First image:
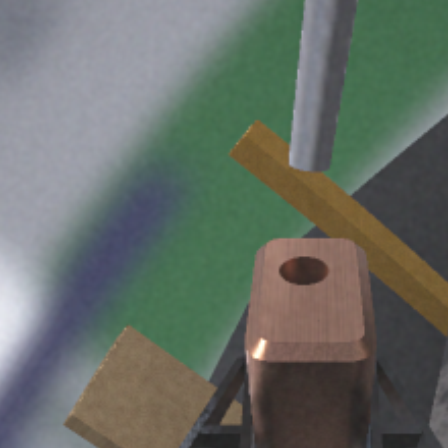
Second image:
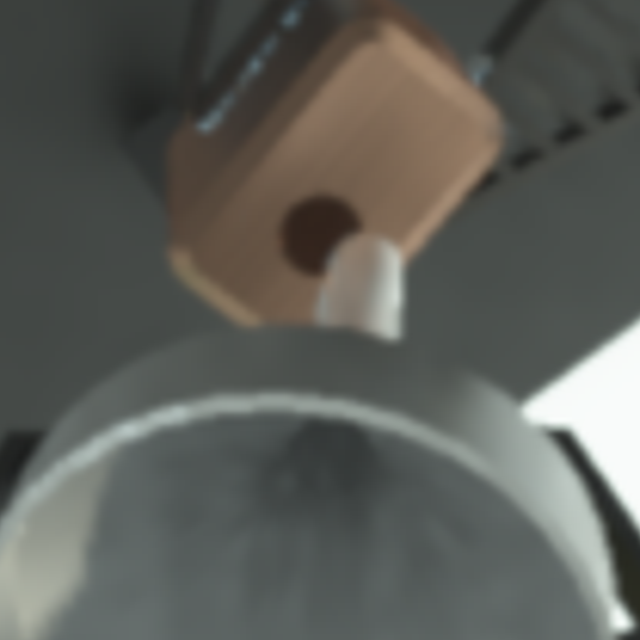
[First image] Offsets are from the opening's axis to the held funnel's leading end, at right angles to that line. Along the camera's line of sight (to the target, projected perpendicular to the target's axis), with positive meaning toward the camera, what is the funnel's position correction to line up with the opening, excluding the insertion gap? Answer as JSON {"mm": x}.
{"mm": -4.2}
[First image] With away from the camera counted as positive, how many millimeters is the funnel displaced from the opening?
-4.2 mm
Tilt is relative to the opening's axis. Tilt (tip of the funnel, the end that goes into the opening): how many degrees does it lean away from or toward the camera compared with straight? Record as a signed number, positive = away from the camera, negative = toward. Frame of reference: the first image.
-7°
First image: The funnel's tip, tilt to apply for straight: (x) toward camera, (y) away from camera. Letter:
y
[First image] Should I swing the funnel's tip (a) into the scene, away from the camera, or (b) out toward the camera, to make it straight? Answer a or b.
a
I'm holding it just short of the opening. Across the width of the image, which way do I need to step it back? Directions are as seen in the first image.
To the left.
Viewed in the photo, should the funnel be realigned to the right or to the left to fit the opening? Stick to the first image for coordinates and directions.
Left
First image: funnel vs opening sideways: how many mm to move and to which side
0.9 mm, left
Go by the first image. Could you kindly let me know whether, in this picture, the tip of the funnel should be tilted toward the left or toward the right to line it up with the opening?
The tip should be tilted toward the right.
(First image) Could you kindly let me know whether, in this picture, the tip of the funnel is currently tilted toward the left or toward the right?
The tip is tilted toward the left.
